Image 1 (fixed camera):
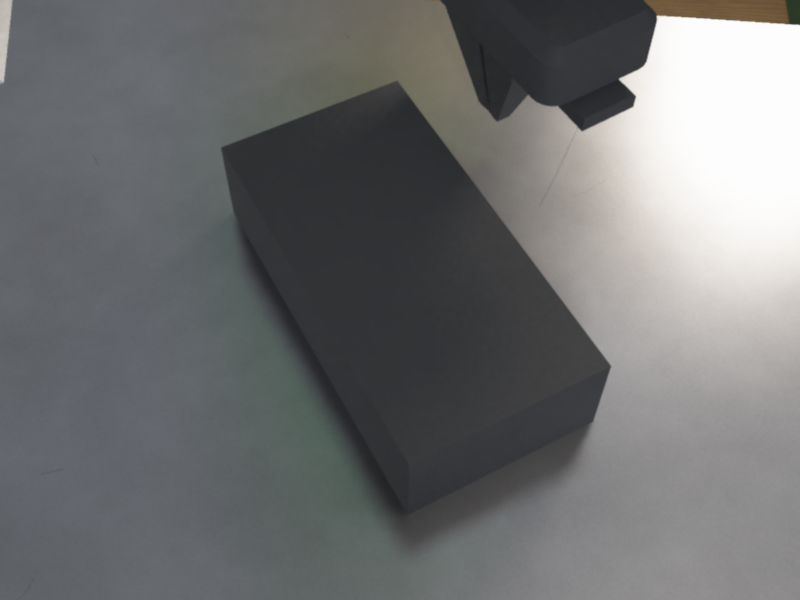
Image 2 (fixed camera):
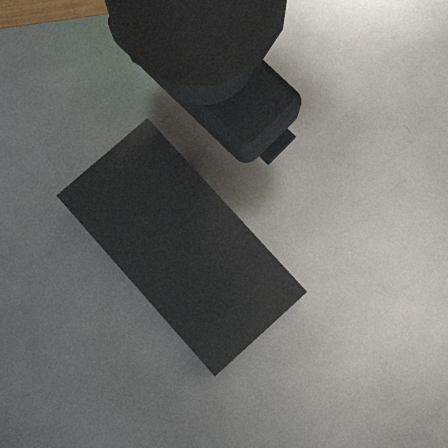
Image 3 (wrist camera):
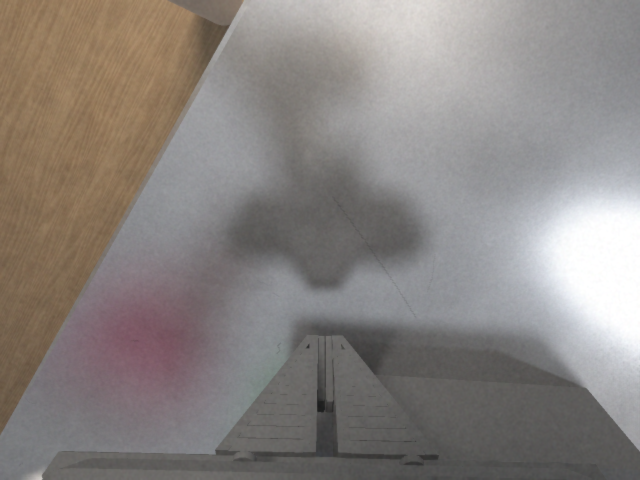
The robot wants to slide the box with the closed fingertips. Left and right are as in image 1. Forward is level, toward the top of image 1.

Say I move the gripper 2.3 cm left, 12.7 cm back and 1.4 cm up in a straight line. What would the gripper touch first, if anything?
The box
